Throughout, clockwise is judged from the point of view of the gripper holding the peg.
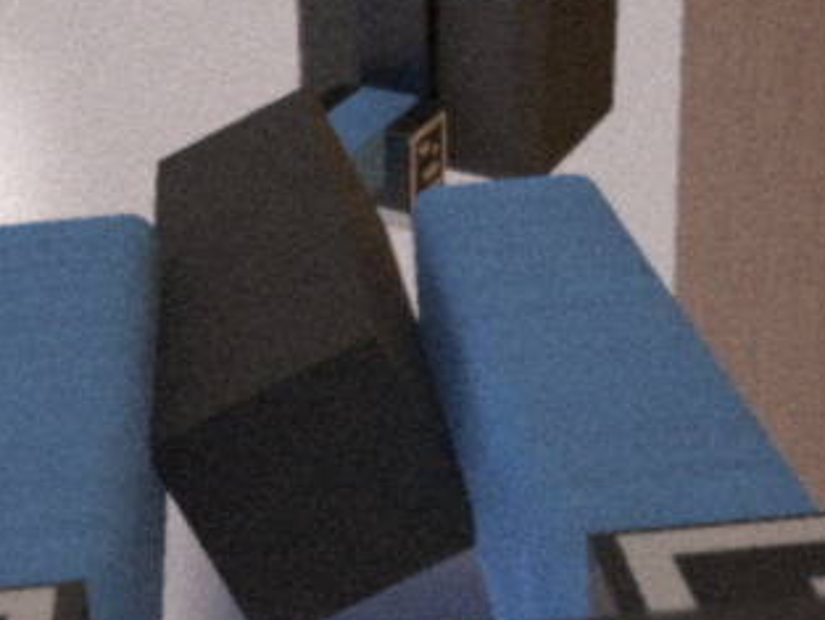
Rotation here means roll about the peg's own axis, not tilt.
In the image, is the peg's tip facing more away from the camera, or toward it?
Away
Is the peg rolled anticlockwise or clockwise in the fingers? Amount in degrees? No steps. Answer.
Anticlockwise, 22.9°
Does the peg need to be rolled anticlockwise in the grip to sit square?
No
